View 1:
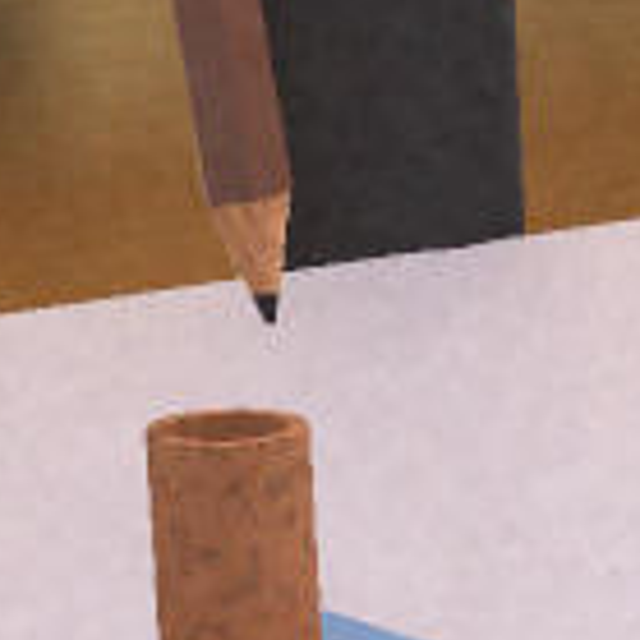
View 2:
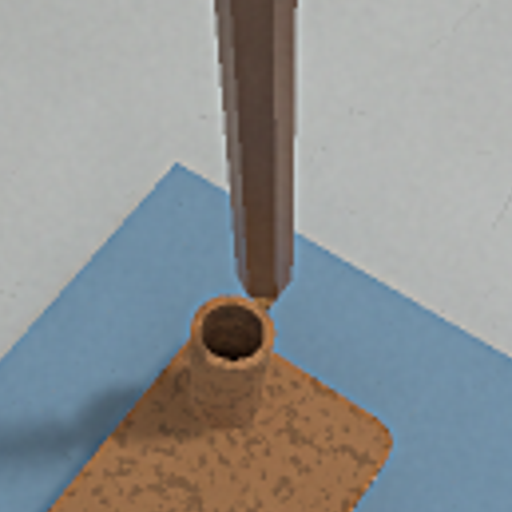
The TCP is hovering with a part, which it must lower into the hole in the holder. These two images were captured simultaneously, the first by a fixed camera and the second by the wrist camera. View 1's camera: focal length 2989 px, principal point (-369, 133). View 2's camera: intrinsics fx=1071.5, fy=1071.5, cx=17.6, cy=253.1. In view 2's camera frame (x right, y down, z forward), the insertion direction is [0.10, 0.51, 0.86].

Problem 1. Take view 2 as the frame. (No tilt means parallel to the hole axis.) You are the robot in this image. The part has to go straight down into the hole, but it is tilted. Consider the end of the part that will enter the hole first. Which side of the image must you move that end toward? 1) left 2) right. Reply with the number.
1

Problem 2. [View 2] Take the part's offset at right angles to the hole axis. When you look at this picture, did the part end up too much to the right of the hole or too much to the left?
right

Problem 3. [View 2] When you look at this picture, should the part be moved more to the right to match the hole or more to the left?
left

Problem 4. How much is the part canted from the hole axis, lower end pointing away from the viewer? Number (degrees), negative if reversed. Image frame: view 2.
3

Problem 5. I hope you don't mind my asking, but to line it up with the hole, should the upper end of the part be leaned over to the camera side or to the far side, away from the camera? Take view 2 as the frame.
Far side
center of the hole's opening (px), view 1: (226, 426)
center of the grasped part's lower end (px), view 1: (270, 323)
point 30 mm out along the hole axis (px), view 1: (210, 163)
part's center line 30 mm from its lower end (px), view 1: (223, 58)
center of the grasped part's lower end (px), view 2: (265, 309)
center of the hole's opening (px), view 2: (232, 331)
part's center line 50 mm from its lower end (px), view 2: (261, 180)
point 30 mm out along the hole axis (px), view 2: (242, 263)
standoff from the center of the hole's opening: 12 mm
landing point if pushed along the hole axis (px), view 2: (260, 334)
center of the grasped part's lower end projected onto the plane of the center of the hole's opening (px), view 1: (276, 429)

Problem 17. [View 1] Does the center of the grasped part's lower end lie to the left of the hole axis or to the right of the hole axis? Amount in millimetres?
right, 5 mm

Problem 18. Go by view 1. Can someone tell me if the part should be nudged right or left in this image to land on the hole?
It should be nudged left.
